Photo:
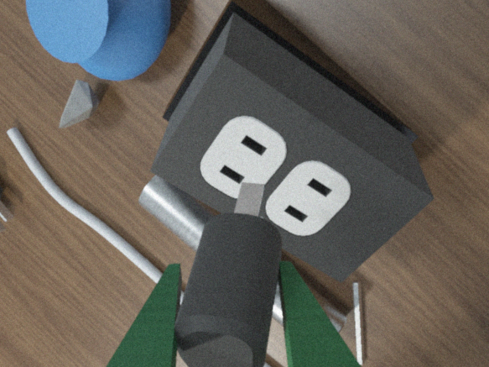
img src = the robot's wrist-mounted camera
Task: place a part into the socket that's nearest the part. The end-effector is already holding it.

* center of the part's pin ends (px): (252, 201)
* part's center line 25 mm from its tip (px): (238, 265)
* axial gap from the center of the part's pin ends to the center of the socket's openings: 23.8 mm
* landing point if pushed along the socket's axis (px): (255, 161)
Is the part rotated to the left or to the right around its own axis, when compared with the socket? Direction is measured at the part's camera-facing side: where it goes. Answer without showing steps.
left
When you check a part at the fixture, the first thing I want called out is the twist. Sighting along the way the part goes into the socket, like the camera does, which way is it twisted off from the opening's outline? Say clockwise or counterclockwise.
counterclockwise
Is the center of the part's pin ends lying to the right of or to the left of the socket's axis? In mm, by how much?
right, 4.2 mm
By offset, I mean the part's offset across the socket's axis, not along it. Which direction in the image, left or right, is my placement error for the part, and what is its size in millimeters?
Right, 4.2 mm
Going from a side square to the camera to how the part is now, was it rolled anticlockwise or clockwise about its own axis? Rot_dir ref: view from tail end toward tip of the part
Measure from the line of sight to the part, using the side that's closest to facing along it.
anticlockwise
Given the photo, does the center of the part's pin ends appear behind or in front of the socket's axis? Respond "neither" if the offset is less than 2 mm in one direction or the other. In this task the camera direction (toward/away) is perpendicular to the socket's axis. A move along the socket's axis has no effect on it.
neither
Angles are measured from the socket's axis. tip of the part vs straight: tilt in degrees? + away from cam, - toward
-11°
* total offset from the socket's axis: 4.2 mm
